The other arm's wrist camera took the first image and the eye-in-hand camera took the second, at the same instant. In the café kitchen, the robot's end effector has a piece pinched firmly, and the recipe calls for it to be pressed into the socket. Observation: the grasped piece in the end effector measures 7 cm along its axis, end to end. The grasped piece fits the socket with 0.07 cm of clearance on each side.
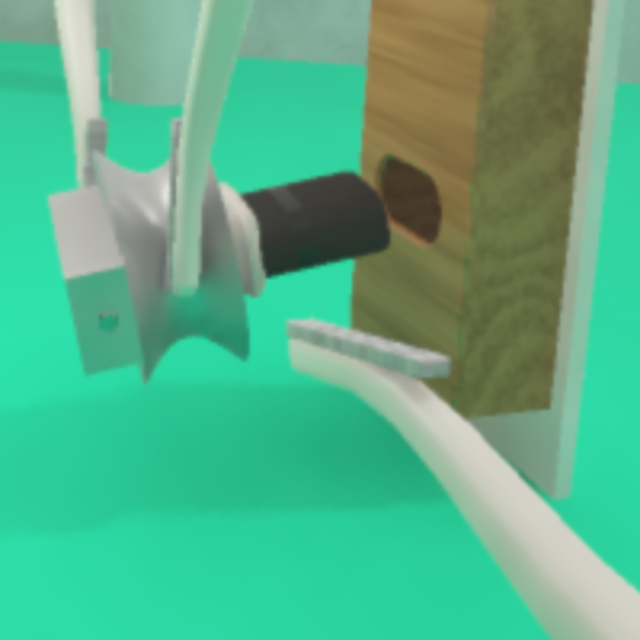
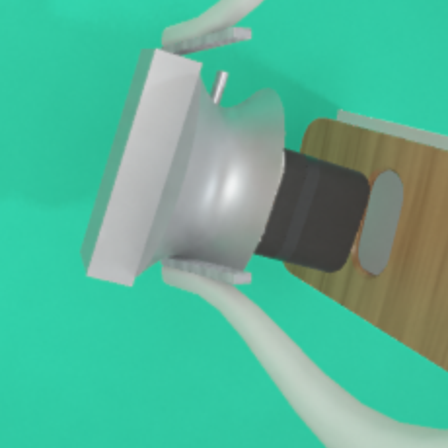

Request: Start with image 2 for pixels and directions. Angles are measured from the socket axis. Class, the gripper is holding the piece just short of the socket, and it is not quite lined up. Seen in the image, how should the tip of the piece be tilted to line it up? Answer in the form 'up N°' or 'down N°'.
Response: up 10°
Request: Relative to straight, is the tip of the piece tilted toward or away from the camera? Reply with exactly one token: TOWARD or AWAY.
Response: TOWARD
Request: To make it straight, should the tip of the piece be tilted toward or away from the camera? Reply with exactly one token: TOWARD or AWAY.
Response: AWAY
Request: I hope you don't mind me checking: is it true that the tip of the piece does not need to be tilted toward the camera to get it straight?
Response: Yes
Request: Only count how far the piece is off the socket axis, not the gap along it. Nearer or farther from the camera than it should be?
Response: farther
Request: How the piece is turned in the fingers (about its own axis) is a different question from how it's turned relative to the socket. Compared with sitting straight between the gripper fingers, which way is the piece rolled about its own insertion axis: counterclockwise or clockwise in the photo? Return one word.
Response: clockwise
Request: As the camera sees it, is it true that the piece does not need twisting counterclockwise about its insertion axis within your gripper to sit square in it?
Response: No
